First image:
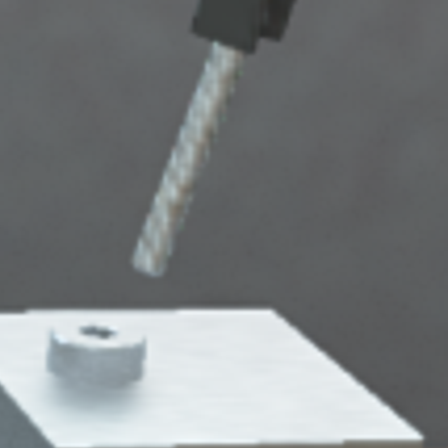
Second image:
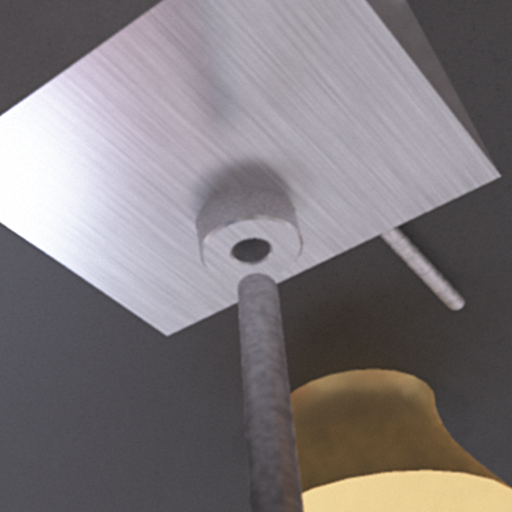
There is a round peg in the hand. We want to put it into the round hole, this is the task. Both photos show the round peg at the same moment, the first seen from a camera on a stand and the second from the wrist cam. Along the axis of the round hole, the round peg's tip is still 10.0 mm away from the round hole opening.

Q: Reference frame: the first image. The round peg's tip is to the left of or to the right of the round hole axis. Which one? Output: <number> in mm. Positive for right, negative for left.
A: 6.0
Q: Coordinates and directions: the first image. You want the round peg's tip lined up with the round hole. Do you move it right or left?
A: Left
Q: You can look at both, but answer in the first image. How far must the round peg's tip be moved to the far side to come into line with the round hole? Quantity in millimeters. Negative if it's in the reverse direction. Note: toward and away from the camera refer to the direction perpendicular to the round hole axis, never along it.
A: 0.5
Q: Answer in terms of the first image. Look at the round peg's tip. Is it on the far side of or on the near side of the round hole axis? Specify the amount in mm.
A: 0.5 mm to the near side
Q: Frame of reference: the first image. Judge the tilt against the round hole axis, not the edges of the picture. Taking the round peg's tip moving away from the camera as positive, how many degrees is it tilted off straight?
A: -2.5°
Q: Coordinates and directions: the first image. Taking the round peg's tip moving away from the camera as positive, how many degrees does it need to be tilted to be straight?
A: 2.5°
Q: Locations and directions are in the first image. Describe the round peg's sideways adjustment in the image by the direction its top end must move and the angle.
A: Left, 14.5°
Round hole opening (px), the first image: (98, 331)
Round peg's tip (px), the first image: (146, 270)
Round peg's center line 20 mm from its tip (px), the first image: (195, 142)
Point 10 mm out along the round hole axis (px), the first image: (104, 266)
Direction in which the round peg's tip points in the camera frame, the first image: [-0.31, 0.90, 0.32]
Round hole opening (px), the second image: (251, 251)
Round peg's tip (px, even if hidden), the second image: (257, 284)
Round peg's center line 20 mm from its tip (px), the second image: (267, 408)
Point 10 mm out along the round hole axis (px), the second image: (263, 311)
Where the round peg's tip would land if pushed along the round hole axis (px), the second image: (245, 224)
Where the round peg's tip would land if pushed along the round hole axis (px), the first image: (139, 336)
